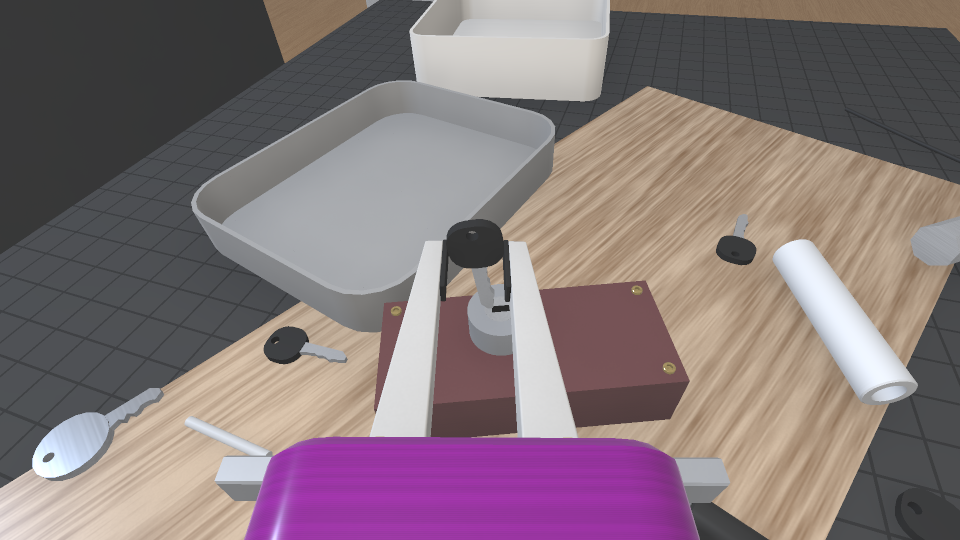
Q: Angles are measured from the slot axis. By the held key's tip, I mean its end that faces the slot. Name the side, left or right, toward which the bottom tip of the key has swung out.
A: right
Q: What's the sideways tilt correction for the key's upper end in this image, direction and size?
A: Right, 7°
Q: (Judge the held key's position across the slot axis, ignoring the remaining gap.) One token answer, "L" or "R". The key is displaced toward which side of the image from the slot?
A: L
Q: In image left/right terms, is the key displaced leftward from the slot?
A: Yes
